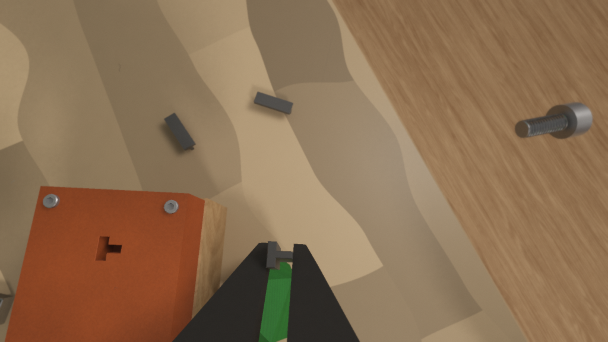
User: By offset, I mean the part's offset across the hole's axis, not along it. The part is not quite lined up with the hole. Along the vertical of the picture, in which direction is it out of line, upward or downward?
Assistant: Downward
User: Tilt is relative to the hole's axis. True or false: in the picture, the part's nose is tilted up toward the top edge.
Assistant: False
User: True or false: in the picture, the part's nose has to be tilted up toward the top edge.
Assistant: True
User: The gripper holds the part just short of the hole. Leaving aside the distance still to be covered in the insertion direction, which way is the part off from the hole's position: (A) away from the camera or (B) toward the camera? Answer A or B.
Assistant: B
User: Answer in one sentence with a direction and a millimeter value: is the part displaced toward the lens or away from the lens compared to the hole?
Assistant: It is displaced 61.3 mm toward the lens.
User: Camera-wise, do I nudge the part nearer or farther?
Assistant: farther
